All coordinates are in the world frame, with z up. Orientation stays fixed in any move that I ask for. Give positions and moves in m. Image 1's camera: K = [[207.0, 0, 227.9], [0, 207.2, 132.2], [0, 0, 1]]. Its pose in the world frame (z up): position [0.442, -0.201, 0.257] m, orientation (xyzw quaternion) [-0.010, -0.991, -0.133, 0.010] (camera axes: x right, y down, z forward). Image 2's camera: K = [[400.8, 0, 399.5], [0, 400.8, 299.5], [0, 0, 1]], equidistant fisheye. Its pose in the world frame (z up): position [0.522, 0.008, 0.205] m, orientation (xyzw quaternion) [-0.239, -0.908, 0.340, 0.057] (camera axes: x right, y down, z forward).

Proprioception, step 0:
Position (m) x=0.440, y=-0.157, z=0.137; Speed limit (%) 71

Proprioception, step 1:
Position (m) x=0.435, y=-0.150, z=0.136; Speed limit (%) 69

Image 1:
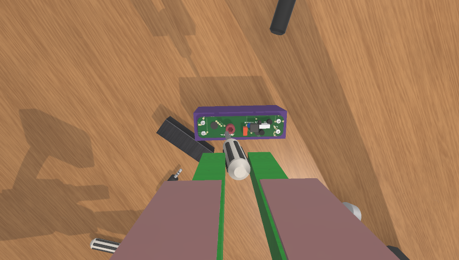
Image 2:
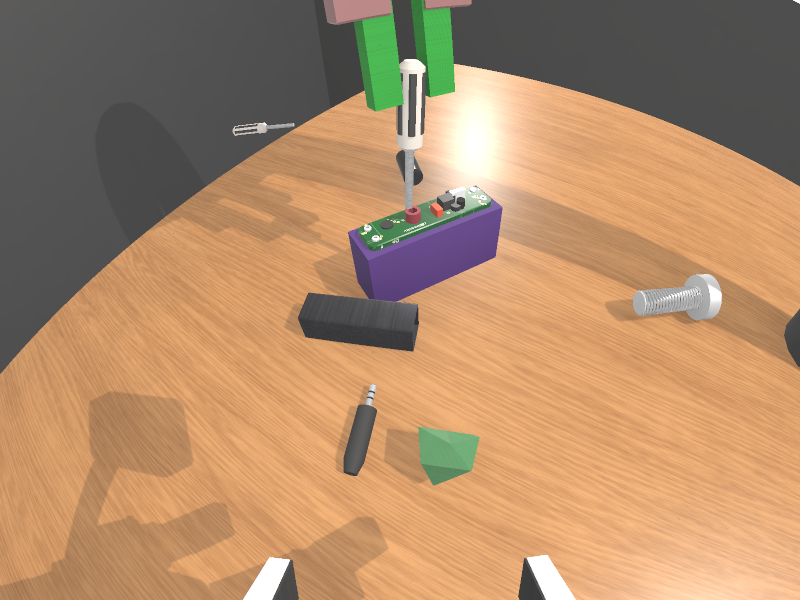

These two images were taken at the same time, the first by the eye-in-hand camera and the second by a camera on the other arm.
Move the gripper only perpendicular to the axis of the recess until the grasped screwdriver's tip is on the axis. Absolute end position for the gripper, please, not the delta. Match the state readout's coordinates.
x=0.431, y=-0.152, z=0.136
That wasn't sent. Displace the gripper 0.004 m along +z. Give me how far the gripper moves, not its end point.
x=0.000, y=0.000, z=0.004
